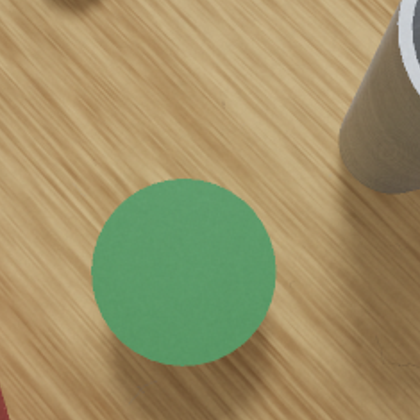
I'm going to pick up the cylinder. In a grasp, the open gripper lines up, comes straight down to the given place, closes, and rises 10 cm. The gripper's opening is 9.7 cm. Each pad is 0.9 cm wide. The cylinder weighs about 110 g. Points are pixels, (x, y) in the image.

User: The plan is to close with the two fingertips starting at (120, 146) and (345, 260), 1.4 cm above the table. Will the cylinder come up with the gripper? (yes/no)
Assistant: no
